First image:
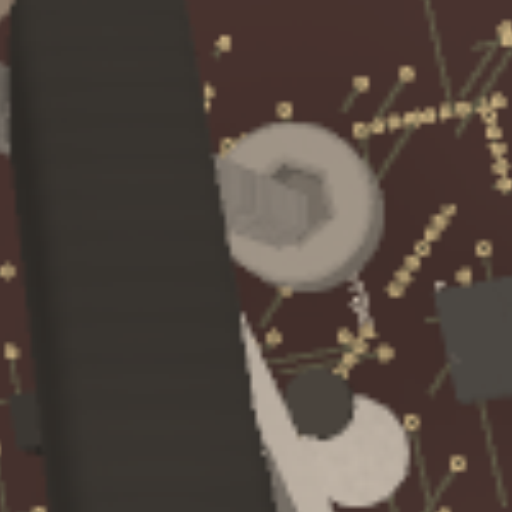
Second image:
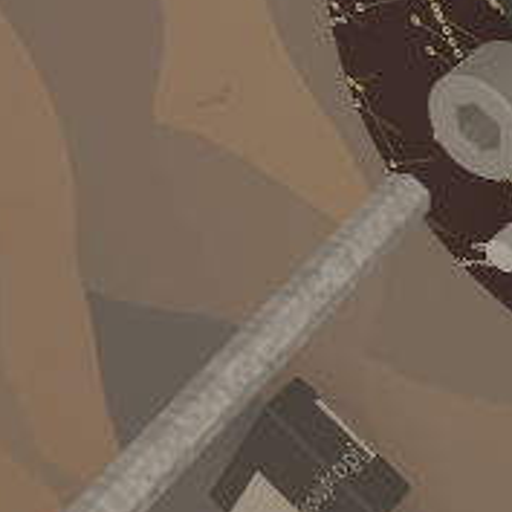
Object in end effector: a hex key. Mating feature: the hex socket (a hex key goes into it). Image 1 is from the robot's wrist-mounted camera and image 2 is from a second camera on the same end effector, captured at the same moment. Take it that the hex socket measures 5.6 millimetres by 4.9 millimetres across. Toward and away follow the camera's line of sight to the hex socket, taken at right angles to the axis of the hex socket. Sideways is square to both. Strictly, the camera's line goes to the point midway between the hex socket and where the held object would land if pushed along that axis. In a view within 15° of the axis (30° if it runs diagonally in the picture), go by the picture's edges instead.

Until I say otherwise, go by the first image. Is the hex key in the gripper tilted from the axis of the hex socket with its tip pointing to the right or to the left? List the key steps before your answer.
Tip at (279, 215)
50 mm back along its center line: (49, 126)
If it were straight, that would be at (135, 109)
The difference has a component of 88.1 px to the left
At about 17.75 px/mm, that's 88.1 / 17.75 = 5.0 mm
Its rear end leans asin(5.0 / 50) = 6° that way, so its tip points to the right
Final answer: Right
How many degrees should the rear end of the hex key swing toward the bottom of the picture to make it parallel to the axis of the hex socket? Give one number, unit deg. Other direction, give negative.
-1
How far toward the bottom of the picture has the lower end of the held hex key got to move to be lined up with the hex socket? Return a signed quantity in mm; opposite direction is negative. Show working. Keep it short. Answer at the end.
Tip at (279, 215), hex socket at (290, 201)
Gap along the axis ≈ 11.7 mm
Pushed straight in, it lands at (304, 234)
Its miss has a component of 33.4 px toward the bottom of the picture
Scale that way ≈ 13.84 px/mm
Offset = 33.4 / 13.84 = 2.4 mm
Final answer: -2.4
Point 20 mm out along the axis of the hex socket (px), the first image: (244, 165)
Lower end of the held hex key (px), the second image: (412, 189)
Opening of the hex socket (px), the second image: (474, 130)
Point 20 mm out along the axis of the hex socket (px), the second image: (339, 244)
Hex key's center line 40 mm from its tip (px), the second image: (129, 487)
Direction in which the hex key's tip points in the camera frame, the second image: [0.65, -0.65, 0.40]
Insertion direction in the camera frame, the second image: [0.70, -0.57, 0.43]
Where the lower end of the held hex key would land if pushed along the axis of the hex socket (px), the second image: (490, 122)
